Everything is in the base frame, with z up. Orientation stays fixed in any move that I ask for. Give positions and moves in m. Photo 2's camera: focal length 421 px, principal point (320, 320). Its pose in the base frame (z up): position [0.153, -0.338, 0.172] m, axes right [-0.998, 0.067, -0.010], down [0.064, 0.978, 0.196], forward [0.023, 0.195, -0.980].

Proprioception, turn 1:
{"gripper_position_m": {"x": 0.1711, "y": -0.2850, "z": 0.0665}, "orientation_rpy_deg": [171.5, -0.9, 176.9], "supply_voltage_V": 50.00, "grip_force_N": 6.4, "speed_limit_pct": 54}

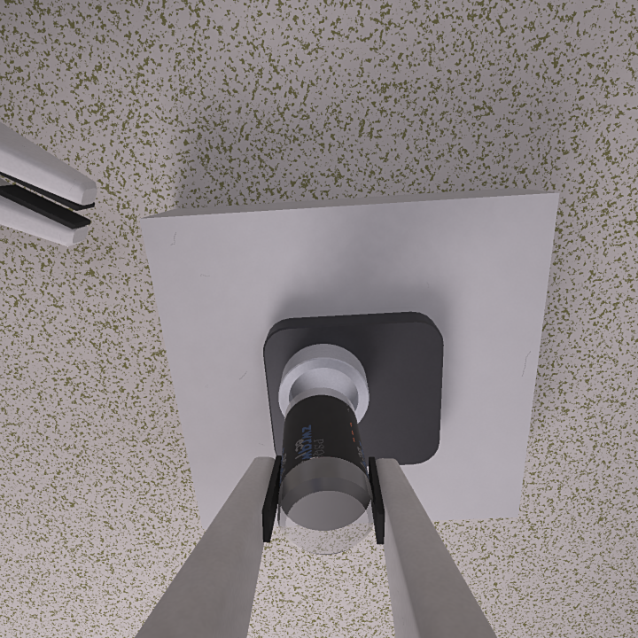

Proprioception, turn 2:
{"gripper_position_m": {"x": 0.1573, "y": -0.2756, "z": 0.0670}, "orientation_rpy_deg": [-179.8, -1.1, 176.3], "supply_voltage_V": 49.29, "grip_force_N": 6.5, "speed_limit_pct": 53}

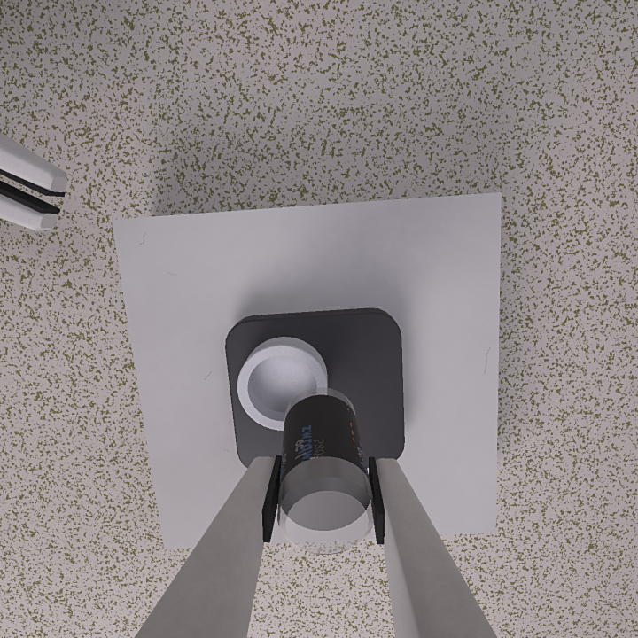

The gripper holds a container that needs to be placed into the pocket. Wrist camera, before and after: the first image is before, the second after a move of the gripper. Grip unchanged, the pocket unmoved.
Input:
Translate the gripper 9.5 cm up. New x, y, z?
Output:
{"x": 0.1573, "y": -0.2756, "z": 0.1620}
